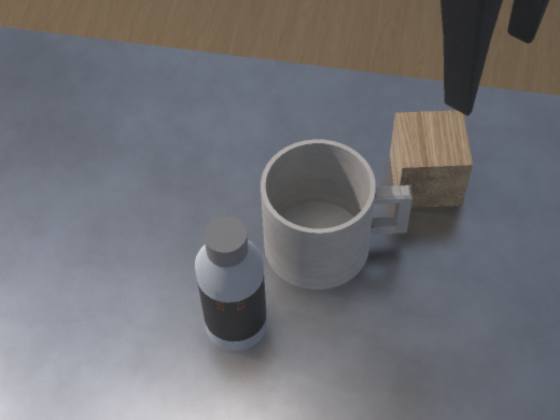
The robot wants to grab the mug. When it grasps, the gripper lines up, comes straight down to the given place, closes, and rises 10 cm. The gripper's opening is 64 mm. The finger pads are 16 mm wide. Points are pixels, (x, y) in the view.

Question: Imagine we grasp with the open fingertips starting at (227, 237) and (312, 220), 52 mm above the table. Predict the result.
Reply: It's held firmly, and lifts cleanly.
